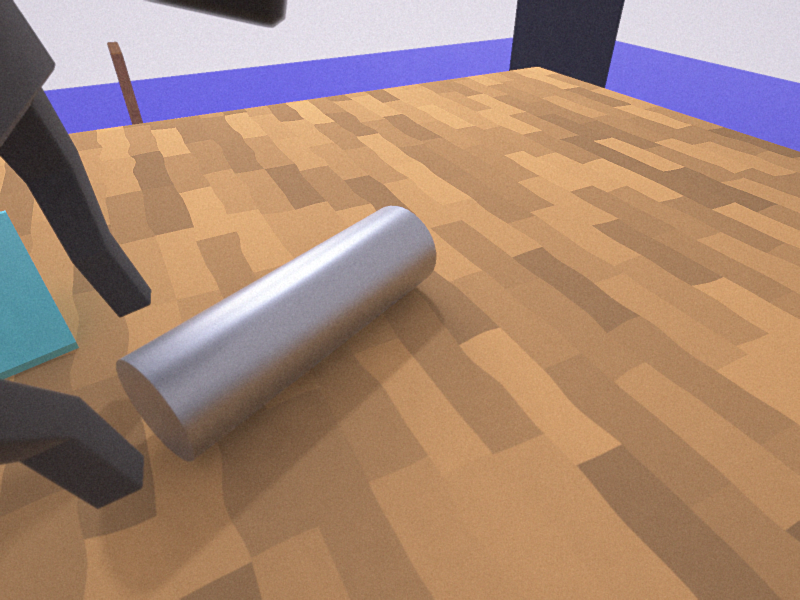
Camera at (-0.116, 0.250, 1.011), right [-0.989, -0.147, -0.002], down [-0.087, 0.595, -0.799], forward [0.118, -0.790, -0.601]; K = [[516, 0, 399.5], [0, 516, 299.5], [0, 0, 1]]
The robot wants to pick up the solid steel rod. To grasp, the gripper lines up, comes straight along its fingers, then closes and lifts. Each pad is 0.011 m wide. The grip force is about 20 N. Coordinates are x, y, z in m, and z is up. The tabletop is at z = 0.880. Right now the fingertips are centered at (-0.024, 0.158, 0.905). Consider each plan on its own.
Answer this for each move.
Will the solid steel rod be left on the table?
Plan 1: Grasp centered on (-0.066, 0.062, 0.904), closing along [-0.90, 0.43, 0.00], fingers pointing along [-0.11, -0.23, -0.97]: Yes.
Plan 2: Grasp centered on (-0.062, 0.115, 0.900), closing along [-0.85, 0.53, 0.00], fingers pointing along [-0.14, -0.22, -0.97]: No.
